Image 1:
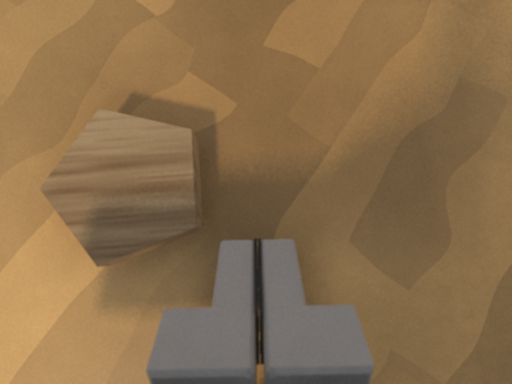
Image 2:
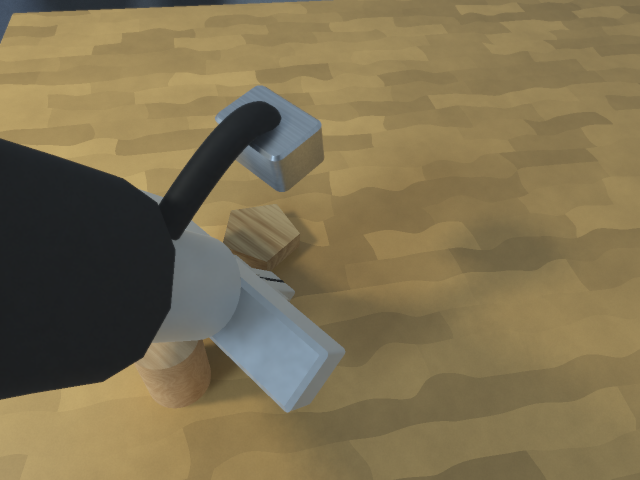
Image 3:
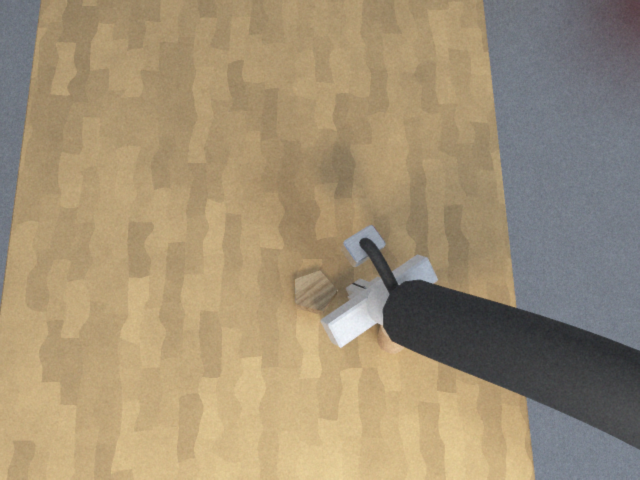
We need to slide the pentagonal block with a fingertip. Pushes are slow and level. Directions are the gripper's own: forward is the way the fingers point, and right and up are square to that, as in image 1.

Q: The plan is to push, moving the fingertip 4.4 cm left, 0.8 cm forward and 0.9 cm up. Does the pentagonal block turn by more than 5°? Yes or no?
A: Yes
